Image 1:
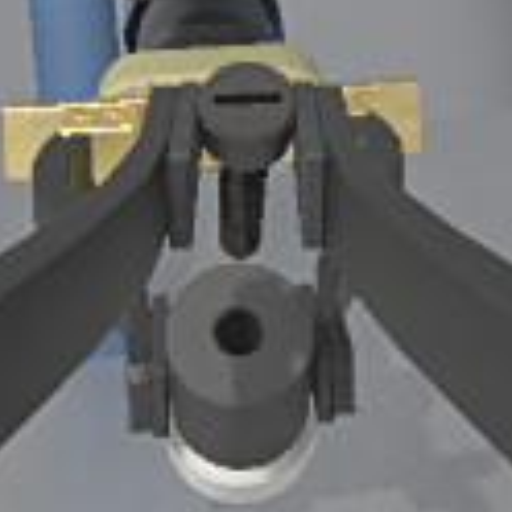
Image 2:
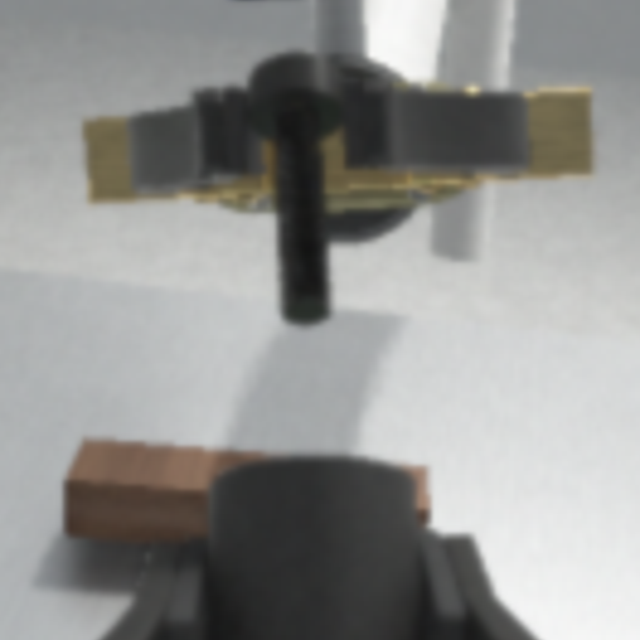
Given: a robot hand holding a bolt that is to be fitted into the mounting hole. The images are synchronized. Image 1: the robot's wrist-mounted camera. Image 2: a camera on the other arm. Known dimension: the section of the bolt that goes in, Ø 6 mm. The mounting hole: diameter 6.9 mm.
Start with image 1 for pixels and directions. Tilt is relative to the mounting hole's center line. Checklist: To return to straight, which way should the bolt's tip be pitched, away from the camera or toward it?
The tip should be pitched 5° toward the camera.
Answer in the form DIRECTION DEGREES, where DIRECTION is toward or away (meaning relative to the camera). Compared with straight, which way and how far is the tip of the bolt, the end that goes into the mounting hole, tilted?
away 5
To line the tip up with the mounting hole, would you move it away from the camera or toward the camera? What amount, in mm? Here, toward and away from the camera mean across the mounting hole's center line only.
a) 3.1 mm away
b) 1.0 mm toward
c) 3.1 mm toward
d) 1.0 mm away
c
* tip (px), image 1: [239, 239]
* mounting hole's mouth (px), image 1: [239, 330]
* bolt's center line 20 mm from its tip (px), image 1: [244, 158]
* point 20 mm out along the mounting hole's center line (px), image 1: [238, 251]
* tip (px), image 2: [306, 314]
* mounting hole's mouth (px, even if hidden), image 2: [312, 483]
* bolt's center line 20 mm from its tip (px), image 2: [298, 163]
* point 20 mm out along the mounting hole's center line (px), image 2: [309, 308]
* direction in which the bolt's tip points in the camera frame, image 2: [0.06, 0.86, -0.50]
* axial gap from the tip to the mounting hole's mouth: 17.9 mm
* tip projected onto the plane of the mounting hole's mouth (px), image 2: [309, 474]
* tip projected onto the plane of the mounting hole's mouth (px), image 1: [240, 309]
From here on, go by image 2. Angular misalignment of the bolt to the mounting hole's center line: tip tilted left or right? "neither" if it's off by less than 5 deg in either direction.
neither
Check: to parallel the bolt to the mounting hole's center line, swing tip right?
no
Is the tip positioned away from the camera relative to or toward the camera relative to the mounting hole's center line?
toward
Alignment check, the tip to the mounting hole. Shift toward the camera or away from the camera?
away
